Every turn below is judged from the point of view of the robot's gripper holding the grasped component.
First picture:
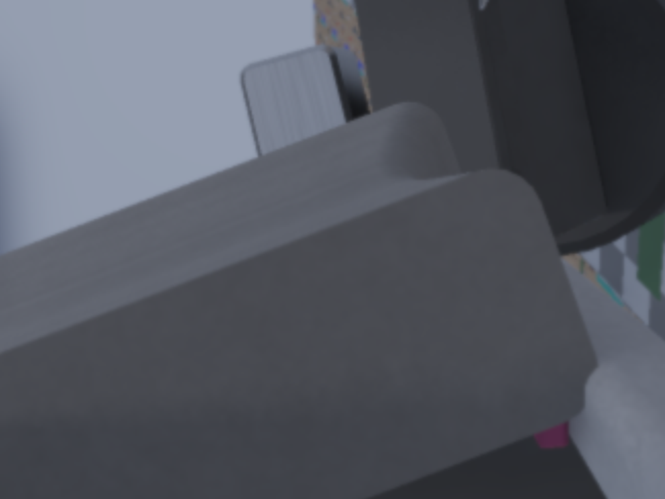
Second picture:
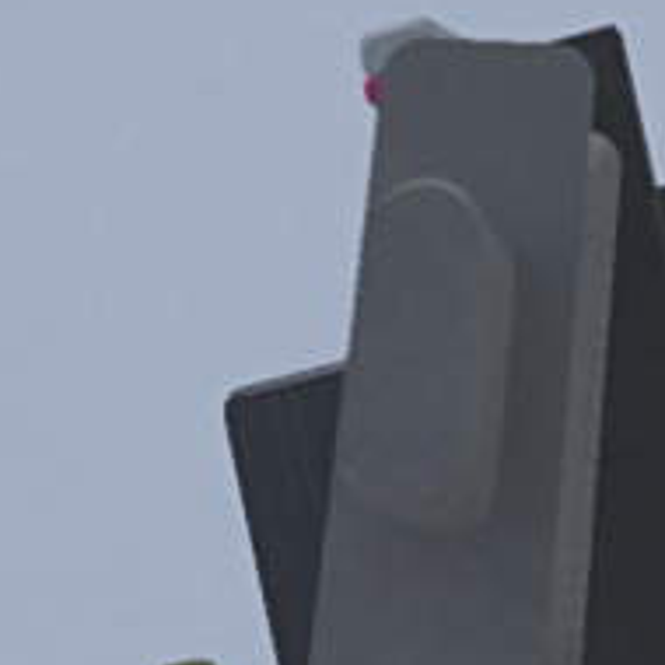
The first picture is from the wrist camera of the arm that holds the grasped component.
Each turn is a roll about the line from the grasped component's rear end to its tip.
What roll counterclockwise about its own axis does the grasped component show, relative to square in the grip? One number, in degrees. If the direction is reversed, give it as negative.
16
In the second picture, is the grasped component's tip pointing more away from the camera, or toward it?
toward
